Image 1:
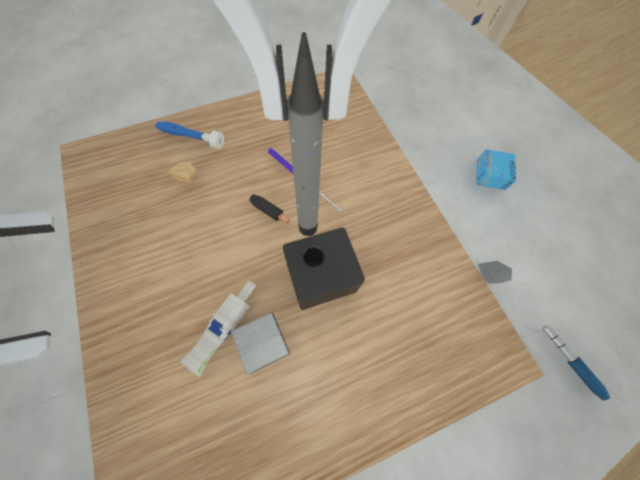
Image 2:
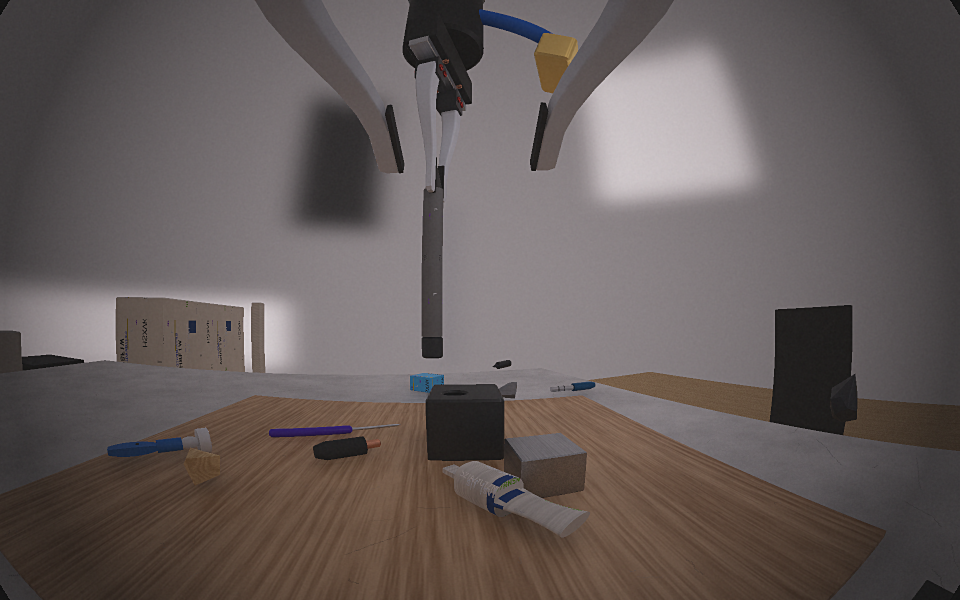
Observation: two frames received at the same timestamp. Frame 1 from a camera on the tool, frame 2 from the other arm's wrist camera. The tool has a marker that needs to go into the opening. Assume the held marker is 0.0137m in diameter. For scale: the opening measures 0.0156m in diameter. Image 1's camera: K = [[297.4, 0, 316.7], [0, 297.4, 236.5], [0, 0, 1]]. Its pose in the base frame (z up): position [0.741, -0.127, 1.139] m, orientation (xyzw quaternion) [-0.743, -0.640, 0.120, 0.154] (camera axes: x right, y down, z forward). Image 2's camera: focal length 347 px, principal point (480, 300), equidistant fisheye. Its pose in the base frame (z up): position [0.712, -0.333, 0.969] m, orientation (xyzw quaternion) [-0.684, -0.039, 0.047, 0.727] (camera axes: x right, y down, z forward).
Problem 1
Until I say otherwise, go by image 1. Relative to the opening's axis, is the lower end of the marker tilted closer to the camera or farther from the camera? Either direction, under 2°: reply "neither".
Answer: neither
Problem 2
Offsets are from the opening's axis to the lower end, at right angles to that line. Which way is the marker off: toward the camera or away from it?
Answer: Away from the camera, 13.3 mm.
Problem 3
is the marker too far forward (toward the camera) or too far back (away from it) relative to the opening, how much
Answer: too far back, 13.3 mm
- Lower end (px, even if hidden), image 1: (308, 227)
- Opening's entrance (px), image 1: (313, 256)
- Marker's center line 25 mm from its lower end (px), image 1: (307, 211)
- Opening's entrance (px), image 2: (454, 392)
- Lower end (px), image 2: (432, 357)
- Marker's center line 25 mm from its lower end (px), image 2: (432, 318)
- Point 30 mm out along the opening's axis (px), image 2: (453, 347)
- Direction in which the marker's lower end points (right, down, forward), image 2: [0.01, 1.00, -0.06]
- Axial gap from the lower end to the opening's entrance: 23.1 mm
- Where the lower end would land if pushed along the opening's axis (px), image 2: (433, 392)
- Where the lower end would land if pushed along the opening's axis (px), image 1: (308, 240)
